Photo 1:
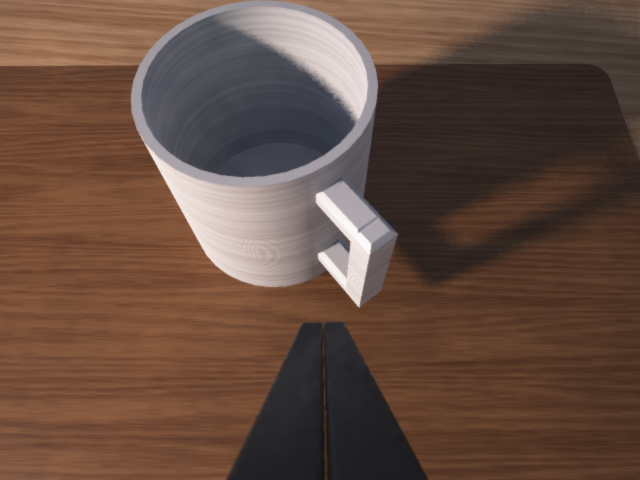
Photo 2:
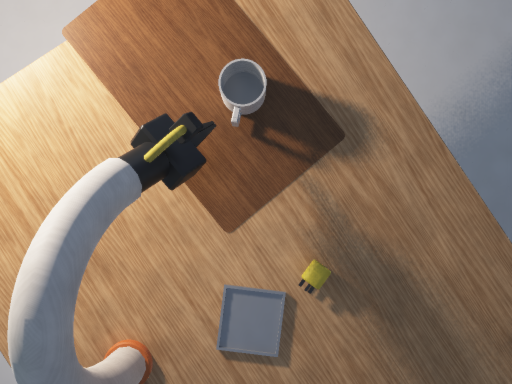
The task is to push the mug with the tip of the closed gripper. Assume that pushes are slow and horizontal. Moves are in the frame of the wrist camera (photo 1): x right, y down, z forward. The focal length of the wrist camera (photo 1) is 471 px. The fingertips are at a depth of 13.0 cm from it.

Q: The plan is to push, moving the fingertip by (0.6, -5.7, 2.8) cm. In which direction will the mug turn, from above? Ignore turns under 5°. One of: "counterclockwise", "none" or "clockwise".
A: counterclockwise

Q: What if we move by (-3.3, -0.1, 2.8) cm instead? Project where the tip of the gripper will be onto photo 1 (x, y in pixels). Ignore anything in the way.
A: (223, 309)

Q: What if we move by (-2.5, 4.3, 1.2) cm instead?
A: (238, 464)

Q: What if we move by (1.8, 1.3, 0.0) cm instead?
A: (387, 376)

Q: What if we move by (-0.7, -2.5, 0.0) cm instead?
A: (297, 240)
